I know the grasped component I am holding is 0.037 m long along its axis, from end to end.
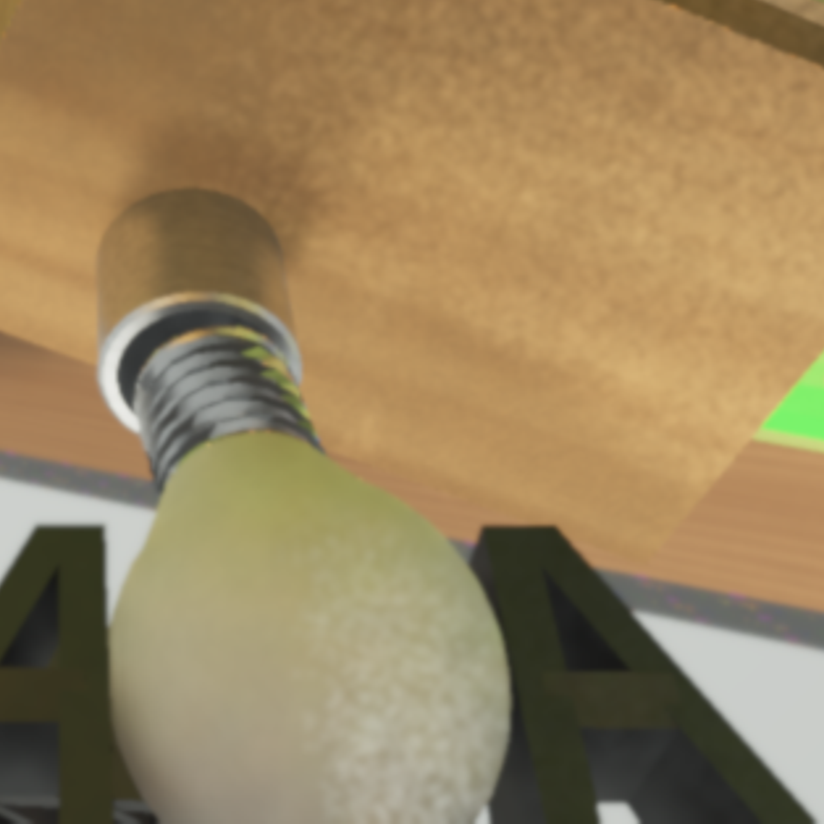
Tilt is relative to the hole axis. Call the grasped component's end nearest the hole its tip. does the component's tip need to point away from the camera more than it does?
no
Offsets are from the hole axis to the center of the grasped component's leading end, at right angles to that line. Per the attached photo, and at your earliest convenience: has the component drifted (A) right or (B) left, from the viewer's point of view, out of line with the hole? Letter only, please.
A
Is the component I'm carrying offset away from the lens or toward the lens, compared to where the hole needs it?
It's offset toward the lens.
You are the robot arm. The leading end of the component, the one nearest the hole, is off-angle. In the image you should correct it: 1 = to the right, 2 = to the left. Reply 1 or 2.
1
